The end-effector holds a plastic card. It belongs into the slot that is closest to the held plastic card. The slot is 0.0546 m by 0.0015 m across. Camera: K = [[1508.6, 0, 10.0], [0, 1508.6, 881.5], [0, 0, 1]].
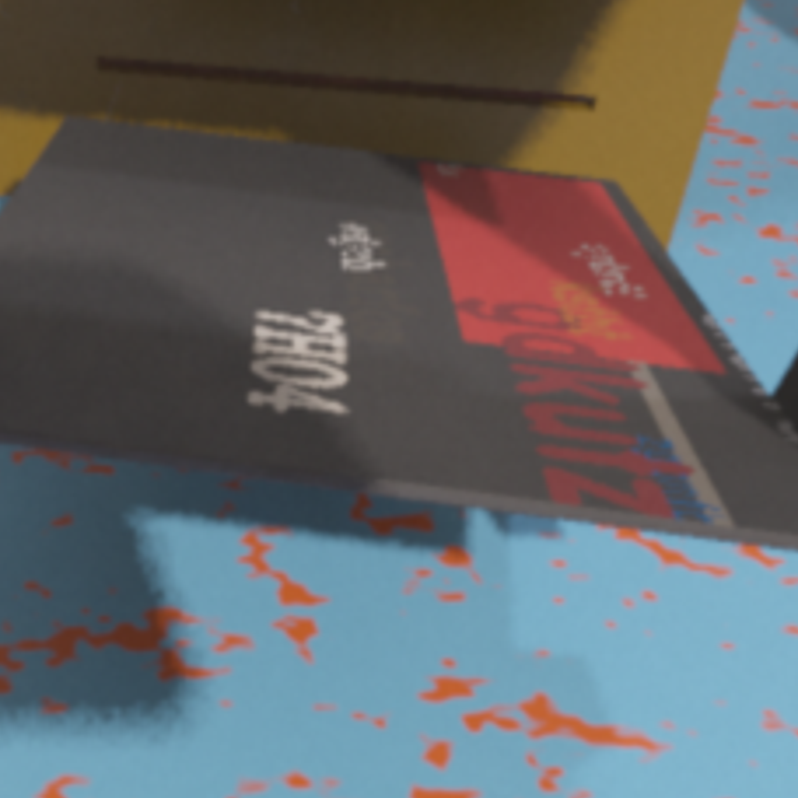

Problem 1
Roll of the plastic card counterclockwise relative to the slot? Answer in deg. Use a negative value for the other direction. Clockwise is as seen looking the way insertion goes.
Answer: -3
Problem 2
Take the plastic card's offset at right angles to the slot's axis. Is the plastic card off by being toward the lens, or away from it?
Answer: Toward the lens, 1 mm.
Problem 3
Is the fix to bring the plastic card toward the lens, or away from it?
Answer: Away from the lens, 1 mm.
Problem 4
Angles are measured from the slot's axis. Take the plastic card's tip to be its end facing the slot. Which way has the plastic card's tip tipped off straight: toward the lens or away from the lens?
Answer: Away from the lens, by 7°.
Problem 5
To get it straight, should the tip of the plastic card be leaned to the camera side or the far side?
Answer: Lean it 7° to the camera side.
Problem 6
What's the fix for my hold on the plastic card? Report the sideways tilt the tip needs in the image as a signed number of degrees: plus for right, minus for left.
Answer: 3°
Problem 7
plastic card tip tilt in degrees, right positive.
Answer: -3
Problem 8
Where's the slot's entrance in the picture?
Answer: [339, 83]
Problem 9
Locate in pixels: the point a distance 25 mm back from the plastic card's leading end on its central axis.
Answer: [339, 212]
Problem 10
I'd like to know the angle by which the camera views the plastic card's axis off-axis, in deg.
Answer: 11
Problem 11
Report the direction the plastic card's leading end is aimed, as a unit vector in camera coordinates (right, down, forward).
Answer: [0.16, -0.59, 0.79]
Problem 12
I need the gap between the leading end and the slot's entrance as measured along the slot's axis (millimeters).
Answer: 24
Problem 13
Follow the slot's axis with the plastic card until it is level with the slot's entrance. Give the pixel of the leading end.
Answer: [354, 79]
